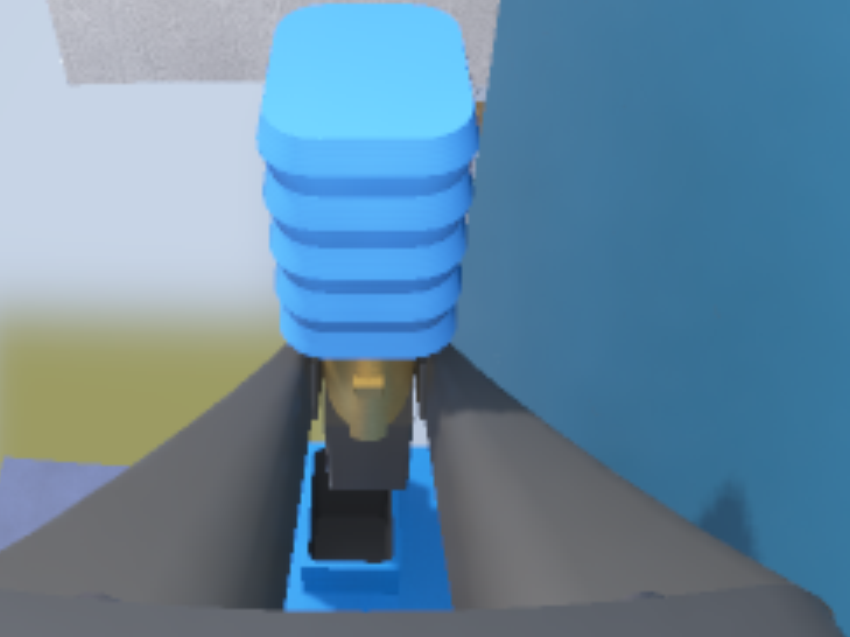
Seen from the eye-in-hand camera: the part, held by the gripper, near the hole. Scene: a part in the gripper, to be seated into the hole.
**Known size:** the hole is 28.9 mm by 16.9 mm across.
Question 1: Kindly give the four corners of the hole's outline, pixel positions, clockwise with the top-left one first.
[313, 448], [390, 449], [393, 562], [307, 561]
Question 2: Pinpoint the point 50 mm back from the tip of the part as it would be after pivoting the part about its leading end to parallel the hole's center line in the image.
[376, 244]
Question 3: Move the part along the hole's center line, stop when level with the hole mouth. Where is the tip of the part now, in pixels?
[367, 481]
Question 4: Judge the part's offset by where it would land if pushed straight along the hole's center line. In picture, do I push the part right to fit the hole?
No
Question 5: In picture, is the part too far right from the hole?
Yes
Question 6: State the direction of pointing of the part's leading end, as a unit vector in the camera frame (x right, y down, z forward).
[0.00, 0.67, 0.75]
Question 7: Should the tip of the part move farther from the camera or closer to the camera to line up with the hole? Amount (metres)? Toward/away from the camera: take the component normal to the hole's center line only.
closer, 0.006 m
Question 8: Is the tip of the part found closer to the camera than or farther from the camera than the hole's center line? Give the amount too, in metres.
farther, 0.006 m
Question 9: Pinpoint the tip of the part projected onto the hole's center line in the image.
[352, 467]
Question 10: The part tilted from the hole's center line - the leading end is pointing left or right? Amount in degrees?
right, 1°
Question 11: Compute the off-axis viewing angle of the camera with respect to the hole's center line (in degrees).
35°
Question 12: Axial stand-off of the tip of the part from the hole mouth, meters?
0.012 m
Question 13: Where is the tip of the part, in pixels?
[368, 445]
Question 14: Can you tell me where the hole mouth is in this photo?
[351, 502]
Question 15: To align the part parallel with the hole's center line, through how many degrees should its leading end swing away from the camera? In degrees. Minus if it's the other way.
-9
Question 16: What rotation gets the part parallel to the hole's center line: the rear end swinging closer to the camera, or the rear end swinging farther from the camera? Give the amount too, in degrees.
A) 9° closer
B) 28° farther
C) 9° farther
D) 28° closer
C
